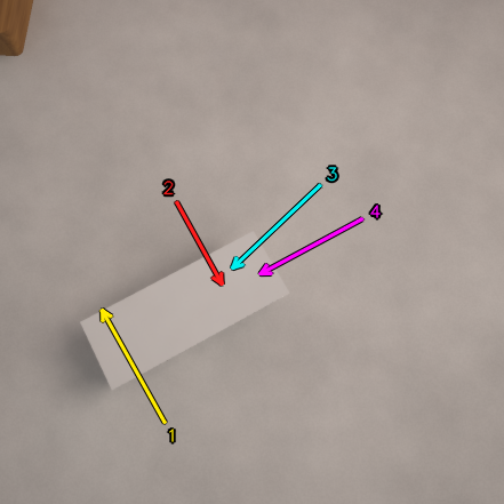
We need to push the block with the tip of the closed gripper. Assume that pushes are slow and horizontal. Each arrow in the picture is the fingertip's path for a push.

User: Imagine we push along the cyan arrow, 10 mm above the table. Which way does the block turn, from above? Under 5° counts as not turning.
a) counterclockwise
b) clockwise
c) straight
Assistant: c
